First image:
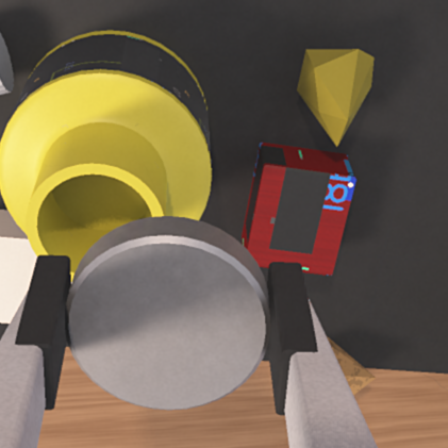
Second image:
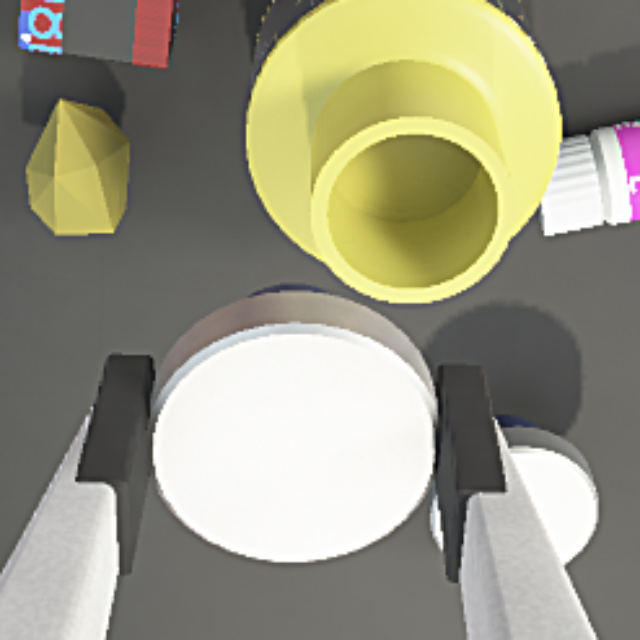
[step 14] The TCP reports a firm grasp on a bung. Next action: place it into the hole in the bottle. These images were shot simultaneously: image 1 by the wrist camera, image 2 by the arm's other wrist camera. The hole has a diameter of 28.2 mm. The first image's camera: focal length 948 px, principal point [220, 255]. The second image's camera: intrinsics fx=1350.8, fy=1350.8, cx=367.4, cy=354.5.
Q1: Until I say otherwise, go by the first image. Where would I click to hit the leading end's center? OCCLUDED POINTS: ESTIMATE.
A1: [173, 261]
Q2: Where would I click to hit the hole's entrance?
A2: [95, 227]
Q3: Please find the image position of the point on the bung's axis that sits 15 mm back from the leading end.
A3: [170, 298]
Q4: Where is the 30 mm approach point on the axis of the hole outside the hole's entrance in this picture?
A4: [83, 291]
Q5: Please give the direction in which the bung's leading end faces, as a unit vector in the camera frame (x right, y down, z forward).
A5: [0.00, -0.48, 0.88]
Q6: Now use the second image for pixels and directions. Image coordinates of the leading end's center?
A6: [292, 346]
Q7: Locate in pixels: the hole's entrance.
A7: [413, 214]
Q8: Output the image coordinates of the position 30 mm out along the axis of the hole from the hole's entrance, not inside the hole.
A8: [424, 304]
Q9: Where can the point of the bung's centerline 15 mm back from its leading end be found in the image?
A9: [293, 404]
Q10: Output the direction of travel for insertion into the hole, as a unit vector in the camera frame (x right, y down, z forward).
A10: [-0.03, -0.53, 0.85]
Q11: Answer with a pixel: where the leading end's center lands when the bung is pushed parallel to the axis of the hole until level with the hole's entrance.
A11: [295, 253]
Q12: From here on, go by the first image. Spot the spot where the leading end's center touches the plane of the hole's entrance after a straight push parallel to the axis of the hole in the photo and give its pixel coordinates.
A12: [175, 200]
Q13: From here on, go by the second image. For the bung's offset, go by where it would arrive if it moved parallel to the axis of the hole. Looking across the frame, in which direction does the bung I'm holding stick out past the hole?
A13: To the left.
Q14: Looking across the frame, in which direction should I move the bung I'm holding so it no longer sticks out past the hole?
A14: To the right.
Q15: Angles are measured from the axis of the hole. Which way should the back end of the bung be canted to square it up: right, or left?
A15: It should be canted left.
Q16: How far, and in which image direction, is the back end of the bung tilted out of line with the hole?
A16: 2° to the right
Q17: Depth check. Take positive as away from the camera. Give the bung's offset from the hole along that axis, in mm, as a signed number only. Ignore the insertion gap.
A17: +6.2
